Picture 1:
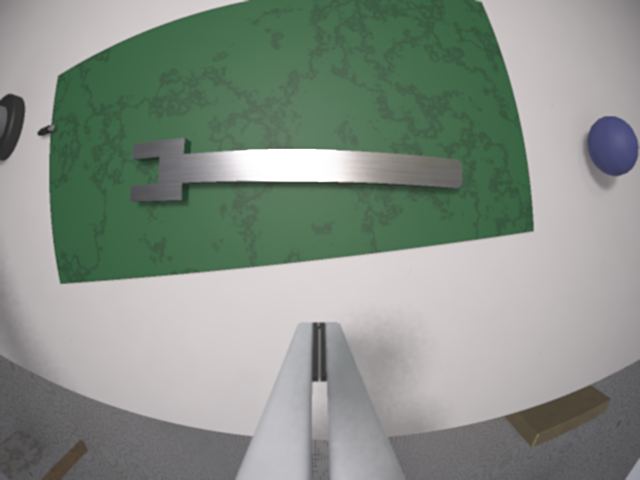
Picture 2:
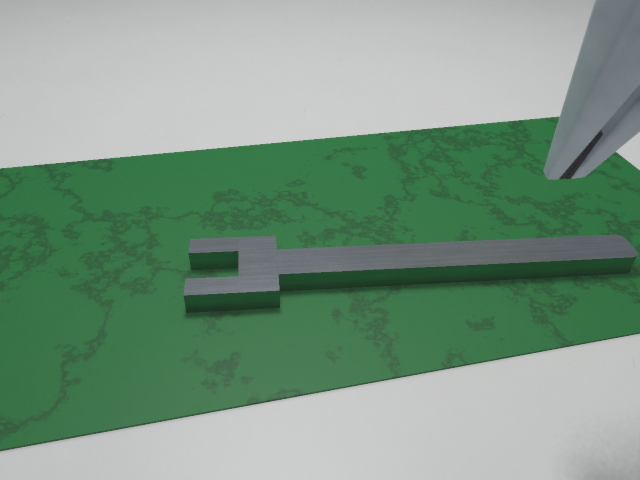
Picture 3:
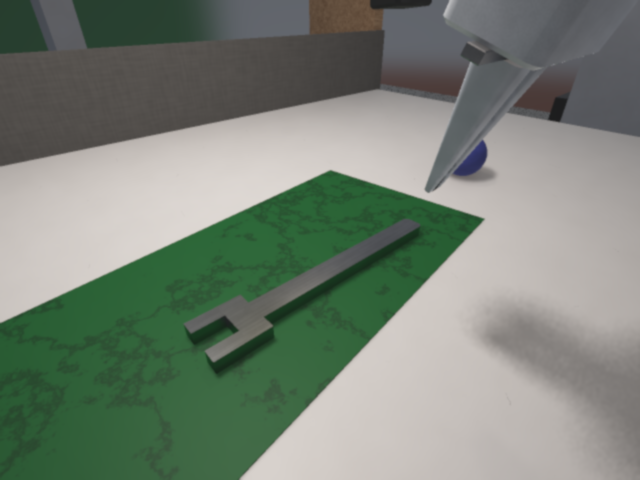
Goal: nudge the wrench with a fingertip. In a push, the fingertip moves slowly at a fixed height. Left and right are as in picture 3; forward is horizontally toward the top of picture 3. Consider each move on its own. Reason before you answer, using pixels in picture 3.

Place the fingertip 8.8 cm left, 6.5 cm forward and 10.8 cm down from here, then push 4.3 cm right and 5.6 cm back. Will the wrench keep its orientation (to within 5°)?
Center of mass: (319, 279)
Path: (308, 260) to (356, 298)
Looking along the push, its line passes 1.2 cm left of the center of mass.
Pushing on the left turns it clockwise.
Answer: No.

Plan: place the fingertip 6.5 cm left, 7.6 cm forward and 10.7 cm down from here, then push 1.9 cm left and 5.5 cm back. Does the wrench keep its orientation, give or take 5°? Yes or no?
Center of mass: (319, 279)
Path: (331, 253) to (312, 289)
Looking along the push, its line passes 0.2 cm right of the center of mass.
That leaves almost no lever to turn it.
Answer: Yes
